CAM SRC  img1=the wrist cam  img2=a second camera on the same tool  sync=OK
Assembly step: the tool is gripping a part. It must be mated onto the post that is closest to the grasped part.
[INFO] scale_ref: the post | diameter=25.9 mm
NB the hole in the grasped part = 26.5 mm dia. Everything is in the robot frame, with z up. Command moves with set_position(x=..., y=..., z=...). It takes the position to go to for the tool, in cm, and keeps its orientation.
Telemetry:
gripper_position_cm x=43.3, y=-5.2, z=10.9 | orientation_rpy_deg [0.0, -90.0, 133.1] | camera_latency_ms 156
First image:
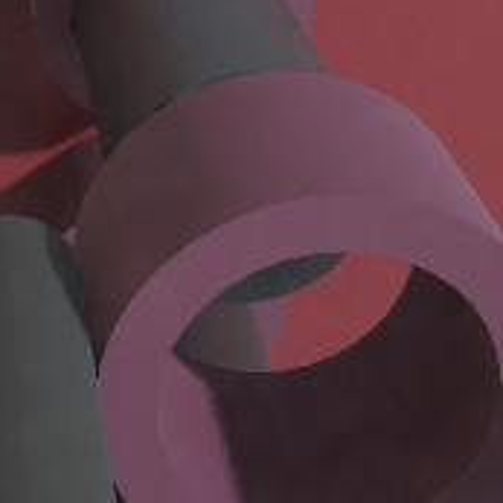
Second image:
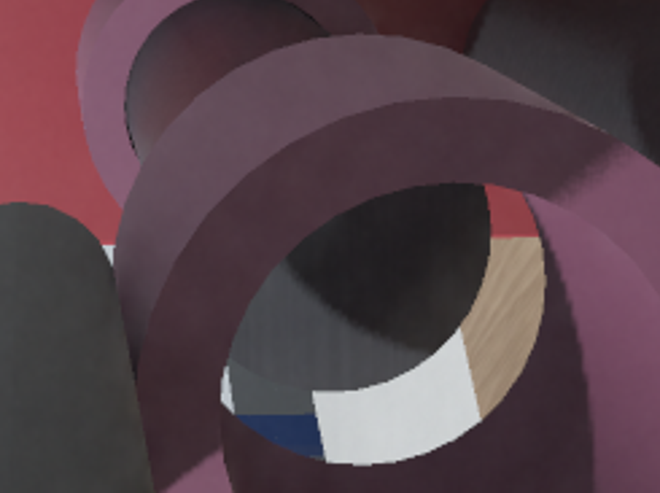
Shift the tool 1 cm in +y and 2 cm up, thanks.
set_position(x=43.3, y=-4.2, z=12.9)
